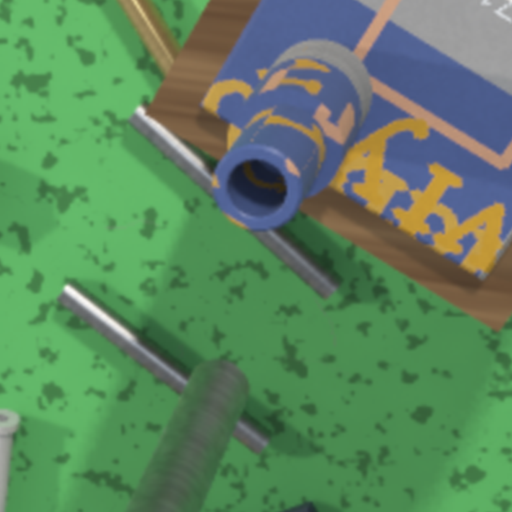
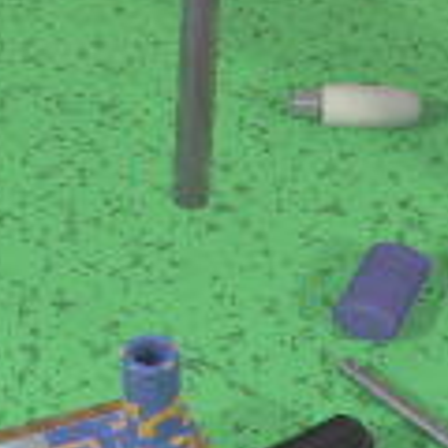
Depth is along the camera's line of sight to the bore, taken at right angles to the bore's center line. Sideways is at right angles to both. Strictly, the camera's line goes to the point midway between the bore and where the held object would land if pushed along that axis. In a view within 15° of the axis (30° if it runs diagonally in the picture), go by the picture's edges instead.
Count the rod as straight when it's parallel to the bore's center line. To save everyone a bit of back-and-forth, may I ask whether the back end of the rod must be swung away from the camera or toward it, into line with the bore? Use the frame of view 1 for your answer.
Toward
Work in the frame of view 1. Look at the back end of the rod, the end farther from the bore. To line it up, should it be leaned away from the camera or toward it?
Toward it
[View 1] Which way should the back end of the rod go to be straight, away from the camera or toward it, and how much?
Toward the camera, 5 degrees.
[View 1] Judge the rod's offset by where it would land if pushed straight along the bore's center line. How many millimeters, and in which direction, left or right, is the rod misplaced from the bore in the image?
7.3 mm, right
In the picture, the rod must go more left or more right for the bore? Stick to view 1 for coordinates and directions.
More left
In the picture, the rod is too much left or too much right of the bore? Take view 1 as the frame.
Too much right
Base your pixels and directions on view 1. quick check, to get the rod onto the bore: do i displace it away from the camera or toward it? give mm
toward the camera, 11.6 mm
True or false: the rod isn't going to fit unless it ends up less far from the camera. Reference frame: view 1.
True
